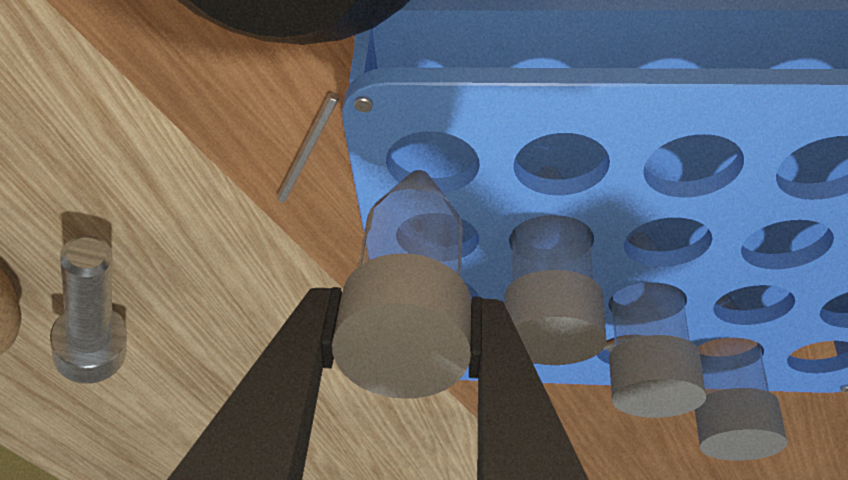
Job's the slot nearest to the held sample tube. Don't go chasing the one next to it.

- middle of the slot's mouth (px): [432, 163]
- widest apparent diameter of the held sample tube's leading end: 22 px
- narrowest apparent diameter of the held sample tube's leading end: 18 px
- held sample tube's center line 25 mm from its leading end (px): [411, 249]
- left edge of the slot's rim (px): [385, 160]
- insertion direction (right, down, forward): [0.06, -0.81, 0.58]
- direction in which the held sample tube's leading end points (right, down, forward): [0.05, -0.63, 0.78]
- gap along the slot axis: 6.9 mm
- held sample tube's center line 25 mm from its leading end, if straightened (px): [411, 271]
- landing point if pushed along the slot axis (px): [421, 156]
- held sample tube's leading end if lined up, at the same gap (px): [430, 186]

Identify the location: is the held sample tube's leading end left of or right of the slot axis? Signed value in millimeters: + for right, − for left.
-2.8

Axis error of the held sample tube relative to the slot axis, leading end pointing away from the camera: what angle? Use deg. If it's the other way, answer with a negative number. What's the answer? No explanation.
16

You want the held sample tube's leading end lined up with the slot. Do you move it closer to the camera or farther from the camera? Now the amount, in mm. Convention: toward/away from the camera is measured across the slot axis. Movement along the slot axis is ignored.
2.3 mm farther

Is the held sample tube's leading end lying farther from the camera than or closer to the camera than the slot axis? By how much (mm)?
2.3 mm closer
